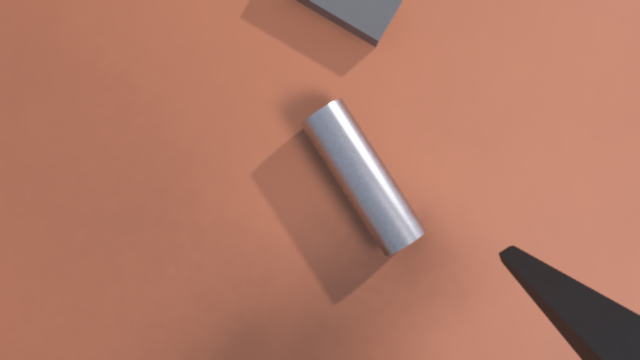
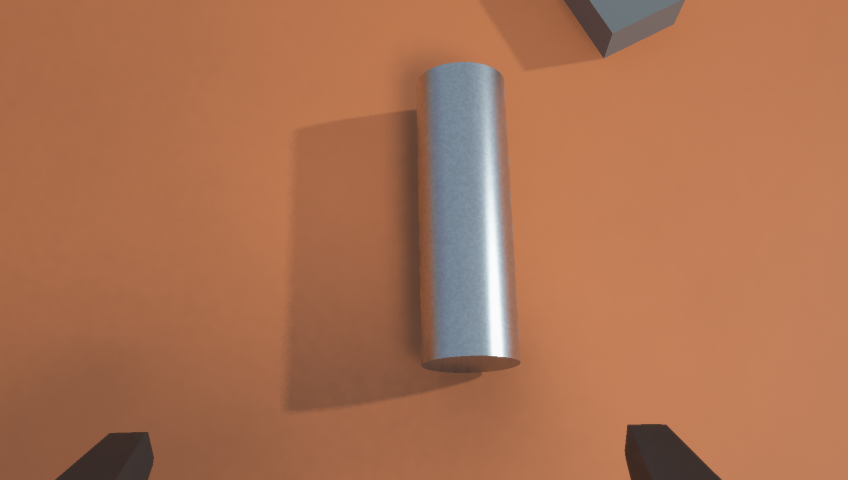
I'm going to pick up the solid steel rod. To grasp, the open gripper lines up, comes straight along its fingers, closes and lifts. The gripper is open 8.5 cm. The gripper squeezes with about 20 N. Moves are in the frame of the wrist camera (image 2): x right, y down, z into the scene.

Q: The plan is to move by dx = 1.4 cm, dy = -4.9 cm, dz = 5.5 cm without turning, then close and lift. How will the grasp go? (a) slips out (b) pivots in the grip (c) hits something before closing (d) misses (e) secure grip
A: e

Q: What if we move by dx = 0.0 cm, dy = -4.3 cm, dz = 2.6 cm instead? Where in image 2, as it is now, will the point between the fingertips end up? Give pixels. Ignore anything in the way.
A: (392, 207)

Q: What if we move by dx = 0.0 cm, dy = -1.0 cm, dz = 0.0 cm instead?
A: (387, 386)
